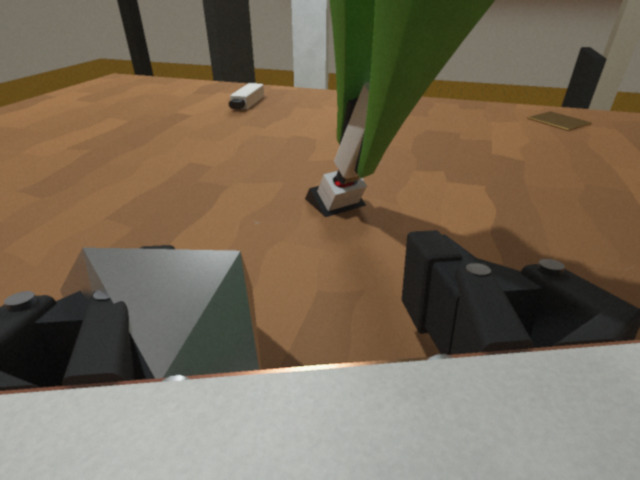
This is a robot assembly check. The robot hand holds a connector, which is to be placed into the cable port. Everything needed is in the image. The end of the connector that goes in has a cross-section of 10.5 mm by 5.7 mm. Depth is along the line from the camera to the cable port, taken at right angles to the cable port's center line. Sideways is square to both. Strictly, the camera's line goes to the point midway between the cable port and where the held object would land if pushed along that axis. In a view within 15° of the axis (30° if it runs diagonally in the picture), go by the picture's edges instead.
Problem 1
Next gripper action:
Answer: It's lined up and straight, so push it straight in.

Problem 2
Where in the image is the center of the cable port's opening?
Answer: (345, 180)

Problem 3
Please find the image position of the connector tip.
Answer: (347, 177)

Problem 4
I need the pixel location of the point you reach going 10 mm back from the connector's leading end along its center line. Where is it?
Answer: (355, 160)

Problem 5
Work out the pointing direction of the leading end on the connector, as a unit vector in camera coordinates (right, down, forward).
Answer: [-0.21, 0.50, 0.84]

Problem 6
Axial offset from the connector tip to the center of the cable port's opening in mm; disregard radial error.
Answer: 1.9 mm

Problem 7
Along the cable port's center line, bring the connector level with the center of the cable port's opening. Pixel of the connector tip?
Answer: (346, 180)
